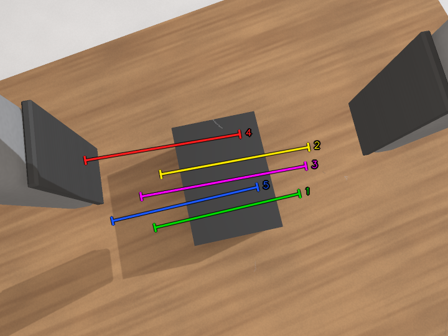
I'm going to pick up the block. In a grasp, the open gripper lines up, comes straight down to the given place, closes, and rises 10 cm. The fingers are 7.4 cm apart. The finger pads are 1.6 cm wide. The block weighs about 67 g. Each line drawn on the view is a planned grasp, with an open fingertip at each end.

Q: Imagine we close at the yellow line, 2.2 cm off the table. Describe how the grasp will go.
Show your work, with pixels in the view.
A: Open fingertips: (160, 174) and (308, 147)
Way in: clear.
The fingers overlap it by 1.3 cm from their tips.
Width at the pads: 3.9 cm
Once gripped, the pads press on it head-on.
Weight: about 67 g
Center of mass: (224, 181), 0.9 cm horizontally from the middle of where it's gripped
The pads can hold that.
Answer: It's held firmly, and lifts cleanly.
